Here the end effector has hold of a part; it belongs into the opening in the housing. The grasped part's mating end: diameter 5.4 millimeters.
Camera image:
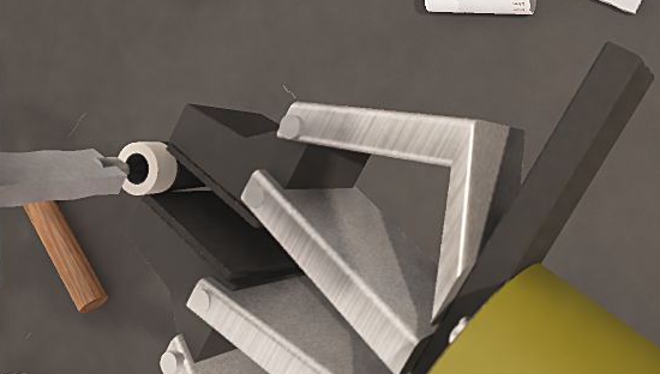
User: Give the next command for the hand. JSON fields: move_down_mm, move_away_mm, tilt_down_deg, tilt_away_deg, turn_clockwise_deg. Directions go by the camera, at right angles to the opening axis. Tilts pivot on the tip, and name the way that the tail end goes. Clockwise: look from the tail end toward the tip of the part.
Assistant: {"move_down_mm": 0.0, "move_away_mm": 0.0, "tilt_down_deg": 0, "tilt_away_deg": 0, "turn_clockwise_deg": 0}

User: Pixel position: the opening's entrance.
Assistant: (136, 168)

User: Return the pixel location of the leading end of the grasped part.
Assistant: (124, 169)

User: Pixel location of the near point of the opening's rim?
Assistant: (147, 167)

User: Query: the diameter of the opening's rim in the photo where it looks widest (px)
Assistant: 29 px

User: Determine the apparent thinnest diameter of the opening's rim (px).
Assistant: 22 px

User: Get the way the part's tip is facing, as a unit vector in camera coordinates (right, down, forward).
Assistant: [0.35, 0.01, 0.94]

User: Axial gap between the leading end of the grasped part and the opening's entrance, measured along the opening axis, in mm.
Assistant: 3.3 mm

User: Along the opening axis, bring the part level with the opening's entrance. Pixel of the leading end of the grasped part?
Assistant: (136, 168)

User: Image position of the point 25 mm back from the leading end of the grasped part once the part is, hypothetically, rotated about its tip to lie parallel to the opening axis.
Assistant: (8, 178)

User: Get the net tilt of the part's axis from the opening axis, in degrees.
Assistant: 0 degrees
